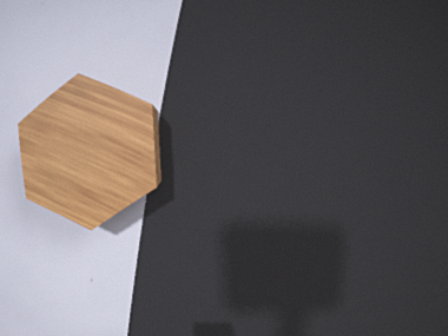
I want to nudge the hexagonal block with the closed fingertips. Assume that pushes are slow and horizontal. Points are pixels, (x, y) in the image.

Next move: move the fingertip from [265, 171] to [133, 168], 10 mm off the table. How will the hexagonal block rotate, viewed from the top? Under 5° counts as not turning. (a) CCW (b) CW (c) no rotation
b
